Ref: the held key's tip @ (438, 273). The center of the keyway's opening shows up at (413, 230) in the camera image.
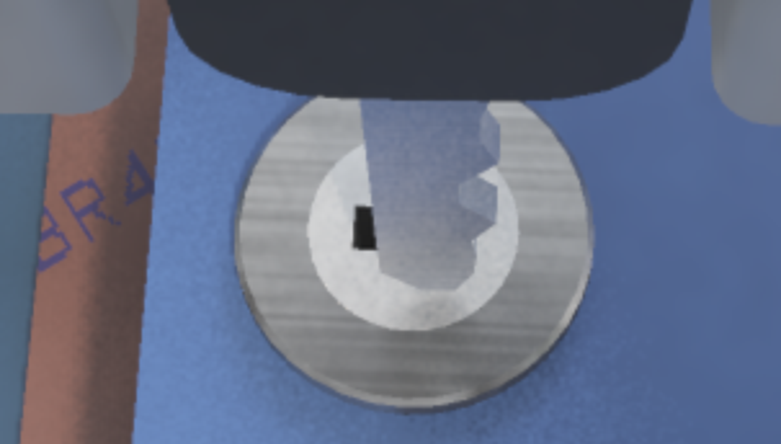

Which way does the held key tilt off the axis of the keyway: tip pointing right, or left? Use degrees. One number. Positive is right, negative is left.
0

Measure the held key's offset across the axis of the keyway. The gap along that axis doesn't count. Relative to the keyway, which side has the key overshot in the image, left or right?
Right

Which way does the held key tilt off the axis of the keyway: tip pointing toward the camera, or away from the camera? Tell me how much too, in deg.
0°

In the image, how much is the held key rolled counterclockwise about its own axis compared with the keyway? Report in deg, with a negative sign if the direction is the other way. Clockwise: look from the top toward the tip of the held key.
1

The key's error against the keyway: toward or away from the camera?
Toward

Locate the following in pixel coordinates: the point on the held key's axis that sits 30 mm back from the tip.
(431, 44)

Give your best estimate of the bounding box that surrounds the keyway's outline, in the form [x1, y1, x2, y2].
[352, 205, 474, 254]

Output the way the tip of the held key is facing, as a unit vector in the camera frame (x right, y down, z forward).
[0.02, 0.25, 0.97]

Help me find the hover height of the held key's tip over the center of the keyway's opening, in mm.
3.2 mm

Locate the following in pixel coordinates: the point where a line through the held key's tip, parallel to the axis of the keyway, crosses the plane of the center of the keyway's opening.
(438, 291)

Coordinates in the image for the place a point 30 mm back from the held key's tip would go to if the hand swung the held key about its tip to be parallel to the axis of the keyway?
(431, 44)
